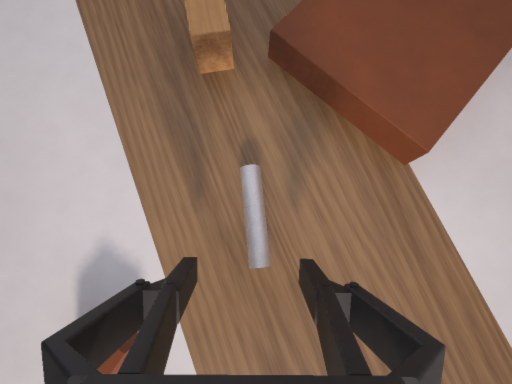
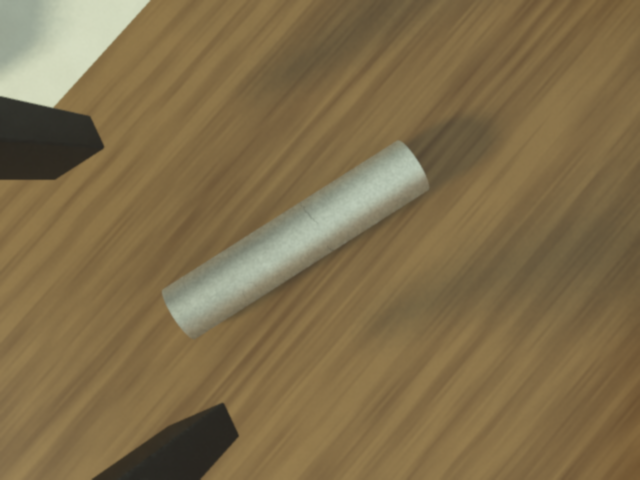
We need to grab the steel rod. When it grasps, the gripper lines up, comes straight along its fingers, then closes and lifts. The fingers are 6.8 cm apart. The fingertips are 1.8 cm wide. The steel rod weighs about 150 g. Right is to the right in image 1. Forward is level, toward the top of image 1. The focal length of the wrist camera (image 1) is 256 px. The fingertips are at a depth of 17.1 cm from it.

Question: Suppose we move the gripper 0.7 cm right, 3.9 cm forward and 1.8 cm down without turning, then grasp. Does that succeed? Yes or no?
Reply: No

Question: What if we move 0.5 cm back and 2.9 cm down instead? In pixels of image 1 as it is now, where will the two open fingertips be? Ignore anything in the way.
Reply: (204, 273) and (292, 274)

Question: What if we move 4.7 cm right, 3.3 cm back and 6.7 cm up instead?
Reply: (281, 371) and (453, 372)

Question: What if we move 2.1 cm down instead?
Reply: (202, 267) and (293, 268)
